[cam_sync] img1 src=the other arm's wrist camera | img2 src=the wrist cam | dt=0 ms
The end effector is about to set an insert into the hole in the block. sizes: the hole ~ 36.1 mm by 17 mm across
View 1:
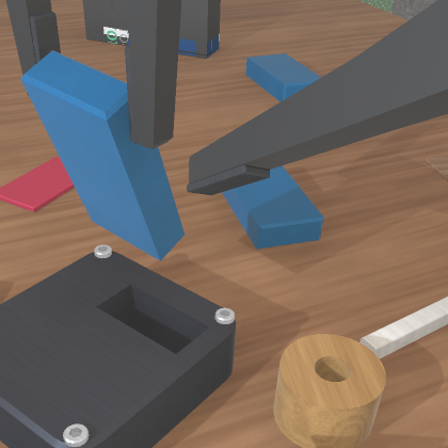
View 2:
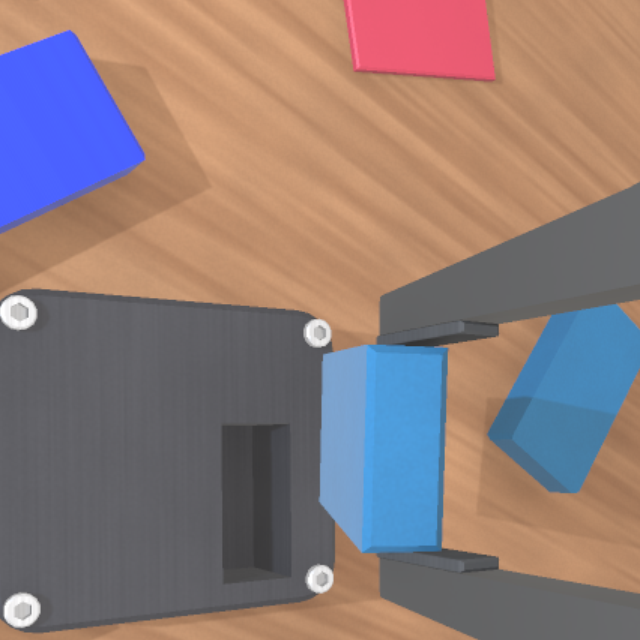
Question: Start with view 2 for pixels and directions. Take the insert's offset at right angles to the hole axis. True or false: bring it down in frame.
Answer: True
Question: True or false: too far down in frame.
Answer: False
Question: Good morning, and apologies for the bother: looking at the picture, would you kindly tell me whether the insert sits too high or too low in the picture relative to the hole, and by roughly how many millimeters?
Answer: Too high, by 17 mm
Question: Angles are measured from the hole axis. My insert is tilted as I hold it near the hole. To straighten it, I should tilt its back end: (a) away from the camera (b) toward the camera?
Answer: a
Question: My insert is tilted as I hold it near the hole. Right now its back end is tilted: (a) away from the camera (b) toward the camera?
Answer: b
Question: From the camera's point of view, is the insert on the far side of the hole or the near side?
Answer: The far side
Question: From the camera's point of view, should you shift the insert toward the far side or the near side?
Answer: The near side
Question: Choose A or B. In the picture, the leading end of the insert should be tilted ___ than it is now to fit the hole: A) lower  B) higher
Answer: A
